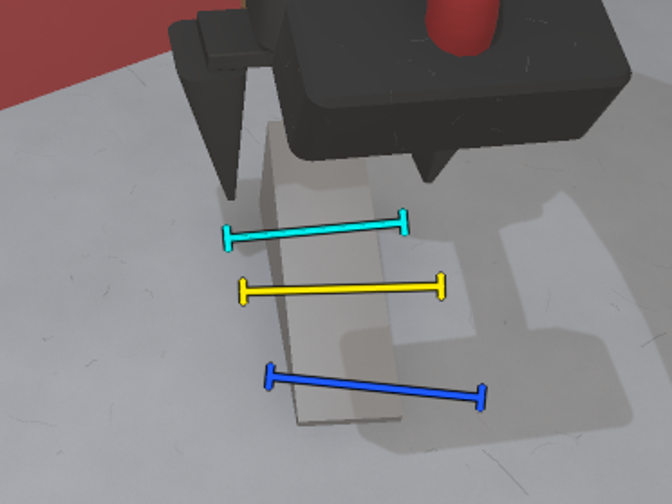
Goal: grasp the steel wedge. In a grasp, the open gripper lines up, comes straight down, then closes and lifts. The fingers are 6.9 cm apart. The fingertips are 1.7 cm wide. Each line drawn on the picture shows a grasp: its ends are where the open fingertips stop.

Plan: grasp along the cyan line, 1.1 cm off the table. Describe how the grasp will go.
It's held firmly, and lifts cleanly.
